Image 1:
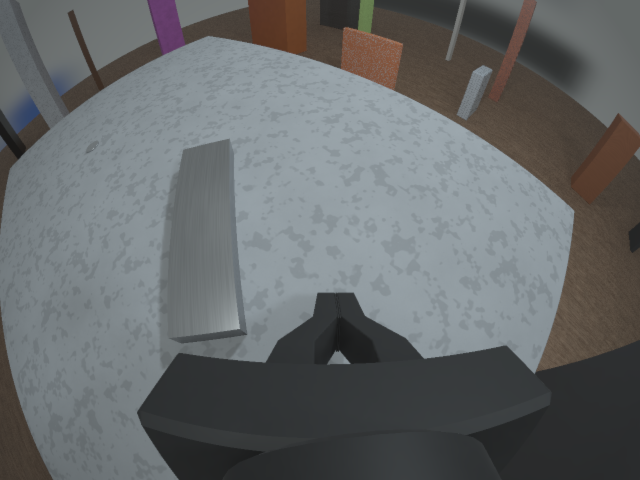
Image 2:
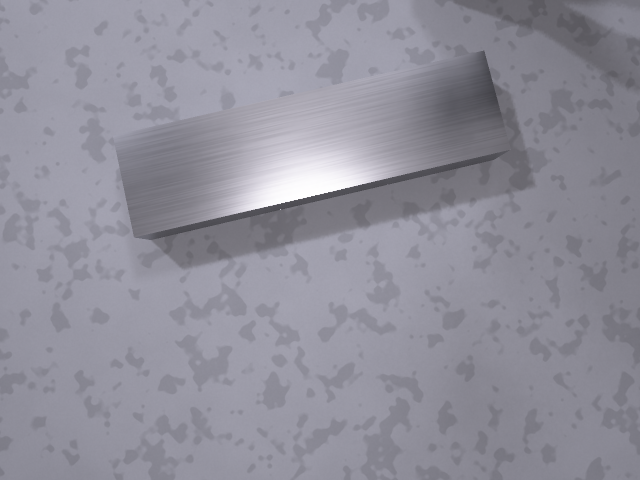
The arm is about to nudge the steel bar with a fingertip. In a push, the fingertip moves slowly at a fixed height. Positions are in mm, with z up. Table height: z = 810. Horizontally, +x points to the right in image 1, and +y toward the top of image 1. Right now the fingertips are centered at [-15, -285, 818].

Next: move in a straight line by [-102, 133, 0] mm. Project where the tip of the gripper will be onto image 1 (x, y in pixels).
[212, 151]

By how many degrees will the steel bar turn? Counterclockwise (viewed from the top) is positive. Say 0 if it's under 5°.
14
